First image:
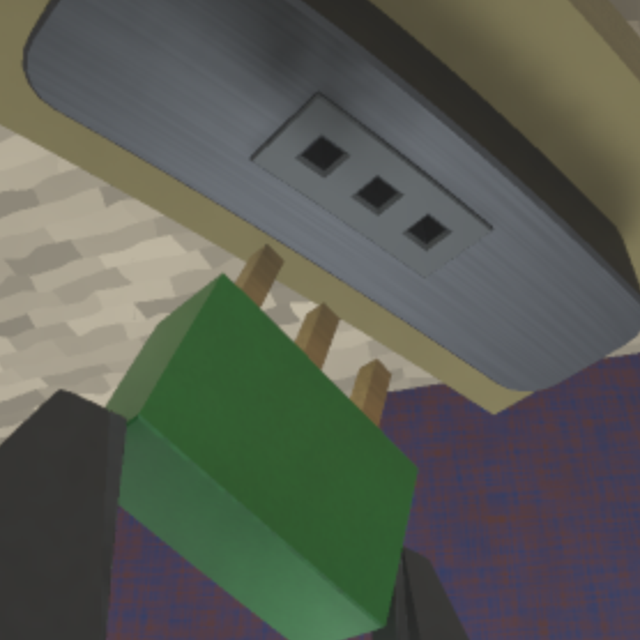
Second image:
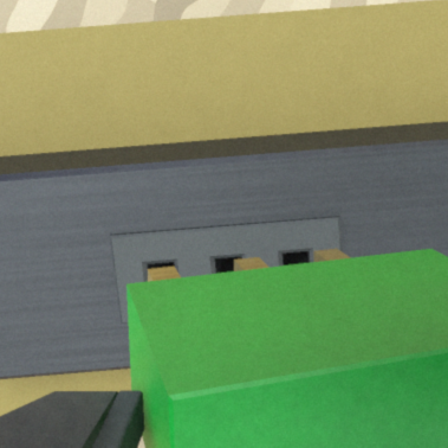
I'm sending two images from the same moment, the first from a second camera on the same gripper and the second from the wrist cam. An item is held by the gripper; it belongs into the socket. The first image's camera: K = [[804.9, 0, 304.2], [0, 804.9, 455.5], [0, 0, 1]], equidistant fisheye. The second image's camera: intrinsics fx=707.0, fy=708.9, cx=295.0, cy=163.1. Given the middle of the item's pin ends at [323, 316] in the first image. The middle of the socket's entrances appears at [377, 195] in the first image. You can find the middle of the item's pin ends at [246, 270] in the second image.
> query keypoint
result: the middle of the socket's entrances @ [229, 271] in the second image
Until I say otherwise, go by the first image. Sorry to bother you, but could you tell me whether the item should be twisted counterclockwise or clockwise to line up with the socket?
Counterclockwise
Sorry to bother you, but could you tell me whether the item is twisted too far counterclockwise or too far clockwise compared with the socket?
Clockwise
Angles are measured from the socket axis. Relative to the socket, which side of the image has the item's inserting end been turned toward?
Right
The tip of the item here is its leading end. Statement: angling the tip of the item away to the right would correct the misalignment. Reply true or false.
false
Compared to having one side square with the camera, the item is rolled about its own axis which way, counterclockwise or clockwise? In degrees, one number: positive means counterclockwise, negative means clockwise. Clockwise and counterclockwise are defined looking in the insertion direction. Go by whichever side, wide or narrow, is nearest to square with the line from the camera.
-30
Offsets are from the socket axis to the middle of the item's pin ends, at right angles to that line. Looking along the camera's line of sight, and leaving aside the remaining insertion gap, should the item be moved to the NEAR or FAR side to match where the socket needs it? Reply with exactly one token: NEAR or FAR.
NEAR
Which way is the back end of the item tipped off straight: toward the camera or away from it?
The back end is tipped toward the camera.
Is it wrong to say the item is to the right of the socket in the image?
Yes
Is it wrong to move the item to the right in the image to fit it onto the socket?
No
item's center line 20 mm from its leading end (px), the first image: [288, 403]
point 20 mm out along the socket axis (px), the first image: [385, 280]
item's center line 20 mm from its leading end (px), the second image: [294, 322]
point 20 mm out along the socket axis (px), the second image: [221, 317]
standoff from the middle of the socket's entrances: 24.3 mm
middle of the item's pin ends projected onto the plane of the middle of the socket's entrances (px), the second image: [251, 223]
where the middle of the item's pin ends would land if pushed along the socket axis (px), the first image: [321, 210]
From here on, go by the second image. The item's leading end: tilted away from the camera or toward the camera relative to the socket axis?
away
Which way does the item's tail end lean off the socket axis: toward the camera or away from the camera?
toward
